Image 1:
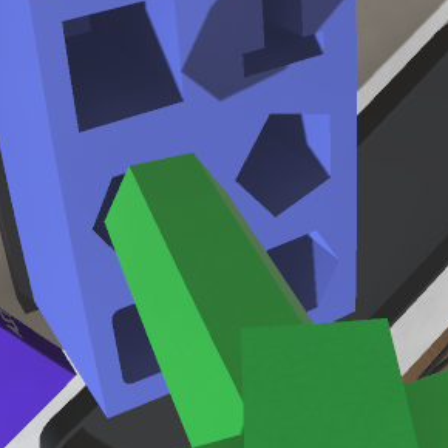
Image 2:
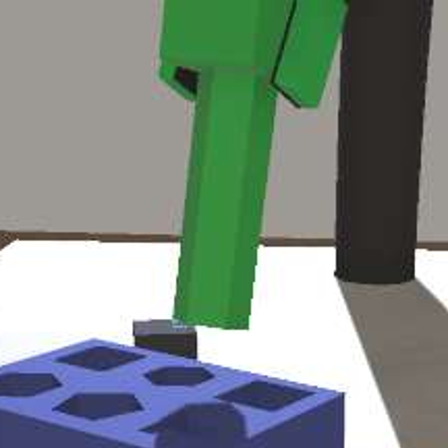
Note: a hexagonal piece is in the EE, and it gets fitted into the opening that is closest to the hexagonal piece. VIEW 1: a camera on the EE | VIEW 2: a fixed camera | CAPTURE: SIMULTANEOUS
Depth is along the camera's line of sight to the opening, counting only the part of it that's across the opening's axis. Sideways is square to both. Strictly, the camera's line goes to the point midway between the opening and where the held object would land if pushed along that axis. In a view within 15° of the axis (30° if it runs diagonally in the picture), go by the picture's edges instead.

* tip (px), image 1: x=167, y=208
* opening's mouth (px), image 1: x=145, y=211
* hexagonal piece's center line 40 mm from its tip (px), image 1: x=222, y=314
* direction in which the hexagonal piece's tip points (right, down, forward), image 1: [-0.30, -0.36, 0.89]
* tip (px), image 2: x=210, y=324
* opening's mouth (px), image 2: x=179, y=375
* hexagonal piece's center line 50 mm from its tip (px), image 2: x=226, y=183
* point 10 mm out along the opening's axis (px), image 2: x=178, y=350
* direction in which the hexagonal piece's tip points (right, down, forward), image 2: [-0.14, 0.96, 0.23]
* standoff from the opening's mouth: 21.4 mm
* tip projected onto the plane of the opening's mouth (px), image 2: x=211, y=380
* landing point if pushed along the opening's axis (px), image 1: x=127, y=168
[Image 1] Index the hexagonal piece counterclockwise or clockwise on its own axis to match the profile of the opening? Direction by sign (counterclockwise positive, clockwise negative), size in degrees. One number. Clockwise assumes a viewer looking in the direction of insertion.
0
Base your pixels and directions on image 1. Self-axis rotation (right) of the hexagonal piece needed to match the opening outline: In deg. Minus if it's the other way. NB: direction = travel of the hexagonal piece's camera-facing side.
0
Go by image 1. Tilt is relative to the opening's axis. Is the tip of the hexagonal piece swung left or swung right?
It's swung right.
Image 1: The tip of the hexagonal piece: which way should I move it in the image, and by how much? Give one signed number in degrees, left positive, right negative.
10°
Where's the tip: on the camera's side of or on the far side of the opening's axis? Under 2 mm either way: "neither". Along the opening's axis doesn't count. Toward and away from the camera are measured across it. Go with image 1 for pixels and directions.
camera's side
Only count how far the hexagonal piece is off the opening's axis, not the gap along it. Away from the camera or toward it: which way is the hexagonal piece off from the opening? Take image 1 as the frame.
toward
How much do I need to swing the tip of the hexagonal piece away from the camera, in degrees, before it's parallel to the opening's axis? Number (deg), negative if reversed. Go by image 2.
9
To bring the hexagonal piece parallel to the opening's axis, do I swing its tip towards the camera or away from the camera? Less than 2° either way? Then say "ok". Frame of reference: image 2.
away
